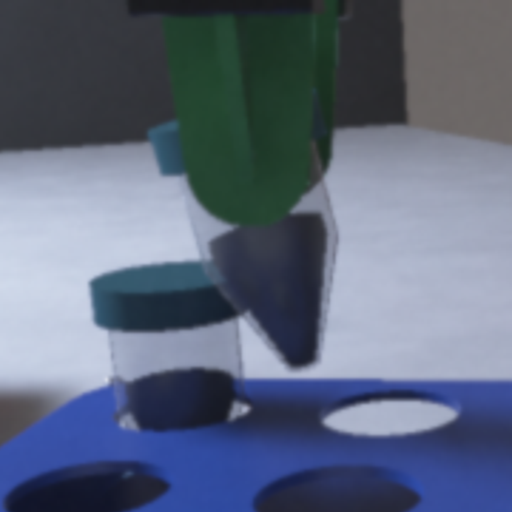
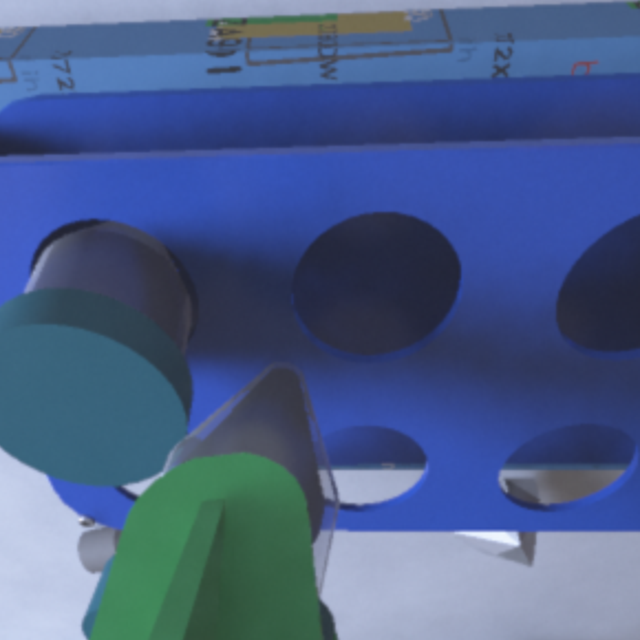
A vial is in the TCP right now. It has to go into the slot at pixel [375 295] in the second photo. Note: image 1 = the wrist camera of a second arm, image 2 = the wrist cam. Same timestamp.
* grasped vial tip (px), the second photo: (284, 376)
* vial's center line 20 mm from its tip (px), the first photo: (279, 278)
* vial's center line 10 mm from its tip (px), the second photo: (273, 417)
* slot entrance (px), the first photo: (390, 411)
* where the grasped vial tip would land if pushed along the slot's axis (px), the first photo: (308, 422)
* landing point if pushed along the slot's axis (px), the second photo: (287, 333)
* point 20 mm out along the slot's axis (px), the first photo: (385, 323)
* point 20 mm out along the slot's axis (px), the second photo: (381, 366)
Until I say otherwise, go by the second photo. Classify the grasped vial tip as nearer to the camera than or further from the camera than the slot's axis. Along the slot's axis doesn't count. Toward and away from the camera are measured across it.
further
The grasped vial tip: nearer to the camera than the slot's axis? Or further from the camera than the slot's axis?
further
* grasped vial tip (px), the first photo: (304, 366)
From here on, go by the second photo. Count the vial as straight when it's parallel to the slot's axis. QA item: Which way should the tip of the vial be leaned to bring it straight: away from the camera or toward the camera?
The tip should be leaned 4° away from the camera.
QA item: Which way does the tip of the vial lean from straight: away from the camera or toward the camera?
The tip leans 4° toward the camera.
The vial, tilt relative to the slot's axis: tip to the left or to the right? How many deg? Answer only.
10 deg right
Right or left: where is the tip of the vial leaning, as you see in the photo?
right
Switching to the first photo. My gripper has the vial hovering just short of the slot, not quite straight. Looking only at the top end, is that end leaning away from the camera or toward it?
Toward the camera.
